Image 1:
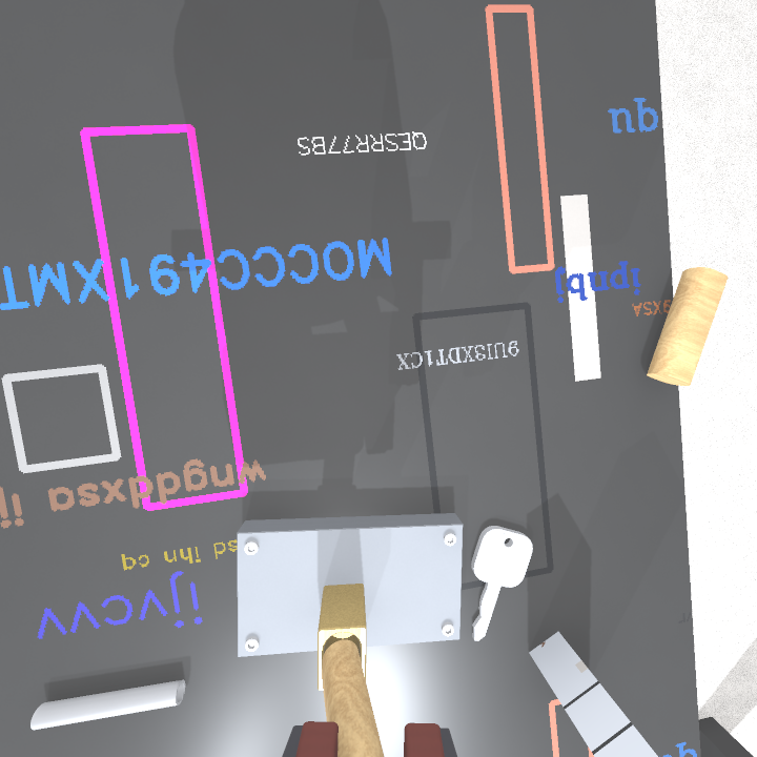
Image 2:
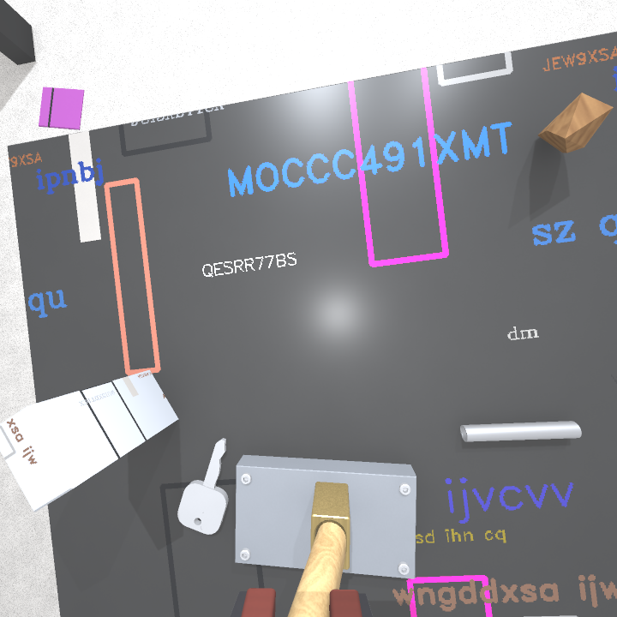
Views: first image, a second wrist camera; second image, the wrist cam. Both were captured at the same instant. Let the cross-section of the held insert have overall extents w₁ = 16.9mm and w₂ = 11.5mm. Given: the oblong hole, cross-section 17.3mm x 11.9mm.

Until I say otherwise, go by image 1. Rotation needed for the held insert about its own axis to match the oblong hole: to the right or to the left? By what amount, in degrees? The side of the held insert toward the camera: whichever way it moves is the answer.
Left, 1°
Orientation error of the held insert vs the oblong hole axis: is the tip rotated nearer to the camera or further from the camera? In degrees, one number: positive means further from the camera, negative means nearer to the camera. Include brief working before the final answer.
If it were straight, the held insert would be seen about 43° from end-on
It's seen about 46° from end-on
Its back end leans 46 - 43 = 3° further from the camera, so its tip points nearer to the camera
Answer: -3
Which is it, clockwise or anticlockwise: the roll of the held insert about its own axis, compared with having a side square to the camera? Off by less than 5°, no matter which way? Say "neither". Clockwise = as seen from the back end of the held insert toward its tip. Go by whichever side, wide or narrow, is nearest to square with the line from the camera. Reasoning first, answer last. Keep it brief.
Across its tip, its midline runs from [321, 669] to [357, 660]
Square to the camera, that would run from [322, 672] to [357, 657]
So it's rolled about 11° clockwise
Answer: Clockwise
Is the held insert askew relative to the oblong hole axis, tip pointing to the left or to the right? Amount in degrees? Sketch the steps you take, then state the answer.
Tip at [340, 664]
20 mm back along its center line: [352, 733]
If it were straight, that would be at [337, 733]
The difference has a component of 14.7 px to the right
At about 3.88 px/mm, that's 14.7 / 3.88 = 3.8 mm
Its back end leans asin(3.8 / 20) = 11° that way, so its tip points to the left
Answer: Left, 11°
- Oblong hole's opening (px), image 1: [342, 659]
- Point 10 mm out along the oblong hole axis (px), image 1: [341, 688]
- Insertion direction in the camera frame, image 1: [-0.11, -0.05, 0.99]
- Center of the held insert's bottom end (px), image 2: [331, 544]
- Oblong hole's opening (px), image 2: [330, 542]
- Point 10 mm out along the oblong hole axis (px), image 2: [329, 566]
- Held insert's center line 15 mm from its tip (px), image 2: [322, 579]
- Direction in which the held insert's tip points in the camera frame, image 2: [0.27, 0.04, 0.96]
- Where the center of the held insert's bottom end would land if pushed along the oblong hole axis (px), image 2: [331, 541]
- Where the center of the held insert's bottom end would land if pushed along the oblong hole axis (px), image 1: [340, 660]
